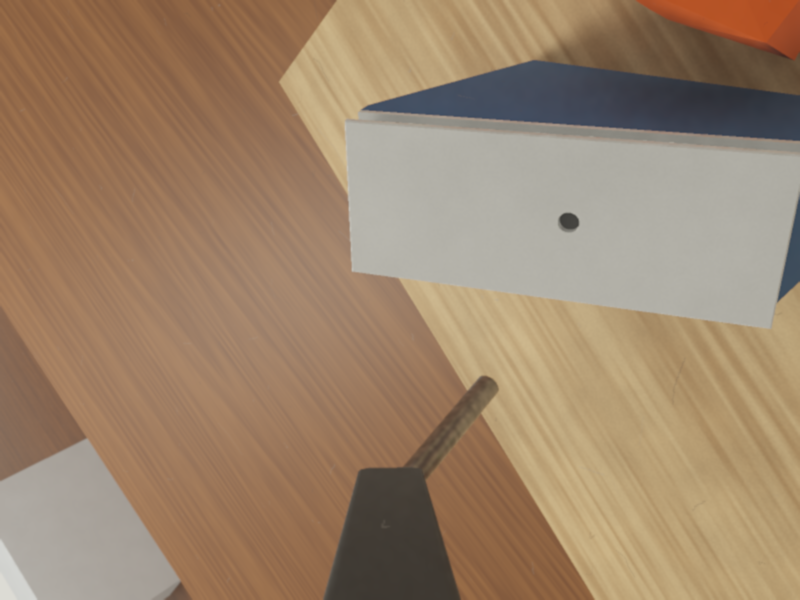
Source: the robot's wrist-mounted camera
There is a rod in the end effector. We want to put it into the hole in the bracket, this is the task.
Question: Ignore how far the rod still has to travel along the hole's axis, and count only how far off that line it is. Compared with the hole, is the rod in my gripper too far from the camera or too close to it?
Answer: It's too far from the camera.

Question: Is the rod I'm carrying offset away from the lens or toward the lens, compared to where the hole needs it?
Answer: It's offset away from the lens.
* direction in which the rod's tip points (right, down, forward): [0.57, -0.55, 0.61]

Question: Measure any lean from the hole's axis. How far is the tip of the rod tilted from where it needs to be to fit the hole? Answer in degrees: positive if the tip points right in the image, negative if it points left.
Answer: +10.7°

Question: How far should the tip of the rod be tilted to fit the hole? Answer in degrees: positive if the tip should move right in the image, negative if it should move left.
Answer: -10.7°
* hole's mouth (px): [568, 222]
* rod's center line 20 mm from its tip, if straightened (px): [457, 448]
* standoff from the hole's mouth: 0.0790 m
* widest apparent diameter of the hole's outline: 22 px
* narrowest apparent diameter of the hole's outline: 20 px
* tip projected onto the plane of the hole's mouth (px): [567, 225]
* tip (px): [489, 383]

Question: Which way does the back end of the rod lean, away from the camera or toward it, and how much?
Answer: Away from the camera, 17.0 degrees.

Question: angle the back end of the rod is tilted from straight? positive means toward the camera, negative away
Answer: -17.0°
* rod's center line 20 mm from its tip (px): [427, 458]
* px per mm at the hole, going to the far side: 3.7
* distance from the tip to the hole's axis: 0.0008 m
